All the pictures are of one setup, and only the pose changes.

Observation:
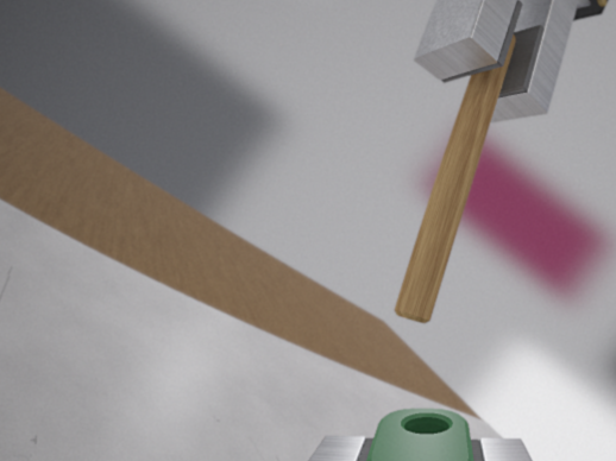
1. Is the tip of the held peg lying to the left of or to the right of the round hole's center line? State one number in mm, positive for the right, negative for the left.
-3.3
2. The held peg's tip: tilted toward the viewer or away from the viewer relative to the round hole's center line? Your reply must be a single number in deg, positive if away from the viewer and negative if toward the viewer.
-14
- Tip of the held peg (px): [410, 319]

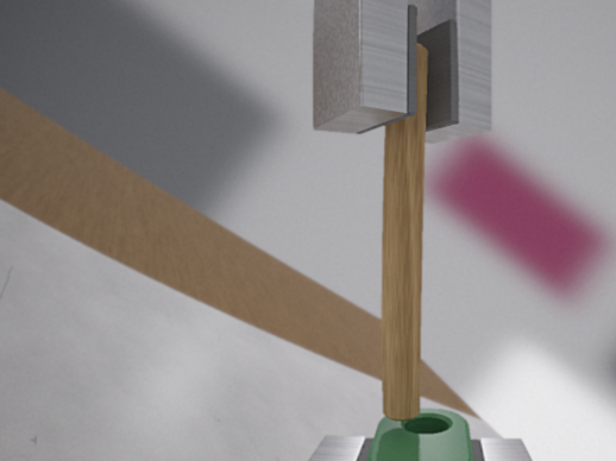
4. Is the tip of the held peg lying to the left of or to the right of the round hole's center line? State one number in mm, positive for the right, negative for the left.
-5.6
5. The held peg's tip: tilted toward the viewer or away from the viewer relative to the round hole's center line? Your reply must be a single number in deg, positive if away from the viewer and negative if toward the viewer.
0
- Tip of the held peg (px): [401, 415]

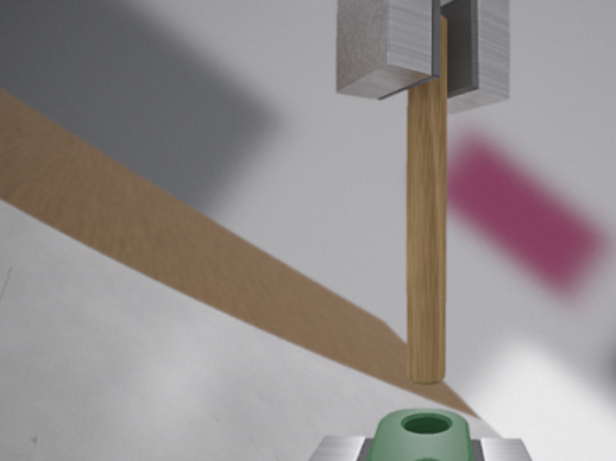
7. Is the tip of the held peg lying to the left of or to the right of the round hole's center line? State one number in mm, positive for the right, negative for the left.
0.0
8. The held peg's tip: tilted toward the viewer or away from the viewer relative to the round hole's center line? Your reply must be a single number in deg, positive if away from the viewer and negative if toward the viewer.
0
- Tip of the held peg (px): [426, 380]

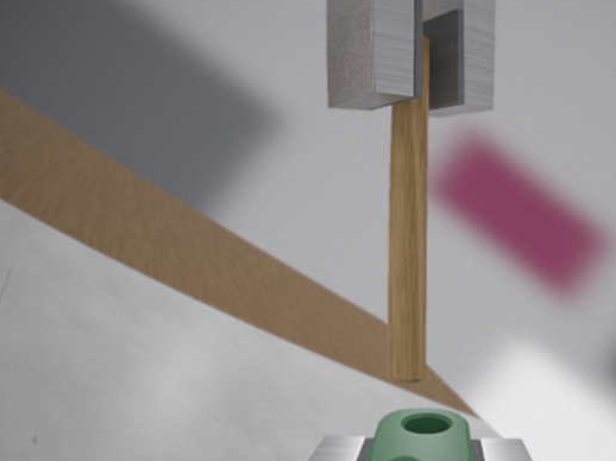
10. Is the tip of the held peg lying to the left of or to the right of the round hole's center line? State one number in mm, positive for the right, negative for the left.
-4.2
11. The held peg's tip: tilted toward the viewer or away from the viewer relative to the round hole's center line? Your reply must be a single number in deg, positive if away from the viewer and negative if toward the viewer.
-7
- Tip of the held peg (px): [407, 379]

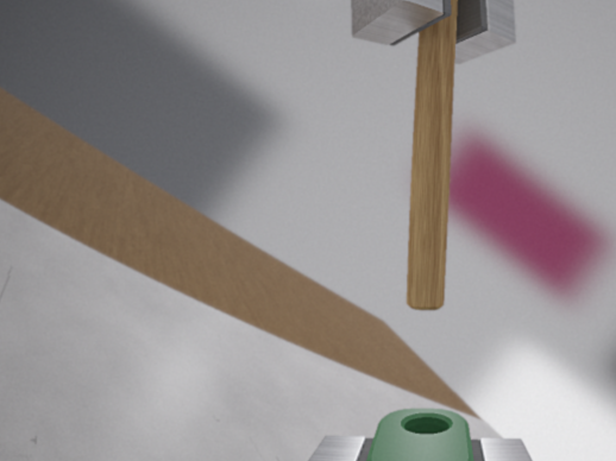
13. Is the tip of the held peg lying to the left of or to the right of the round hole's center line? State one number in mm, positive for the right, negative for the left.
-0.3
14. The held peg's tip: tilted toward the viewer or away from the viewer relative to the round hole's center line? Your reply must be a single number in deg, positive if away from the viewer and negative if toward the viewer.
0
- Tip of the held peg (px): [424, 308]

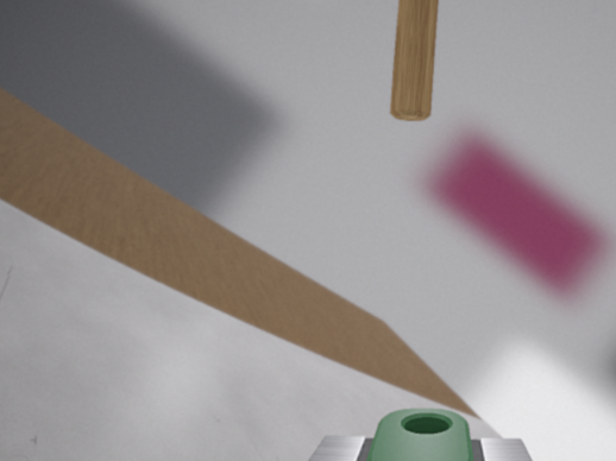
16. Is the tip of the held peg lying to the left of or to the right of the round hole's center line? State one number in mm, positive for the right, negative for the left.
-3.4
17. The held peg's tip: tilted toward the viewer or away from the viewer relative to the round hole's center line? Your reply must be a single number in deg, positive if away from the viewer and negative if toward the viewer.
4
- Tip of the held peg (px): [410, 118]
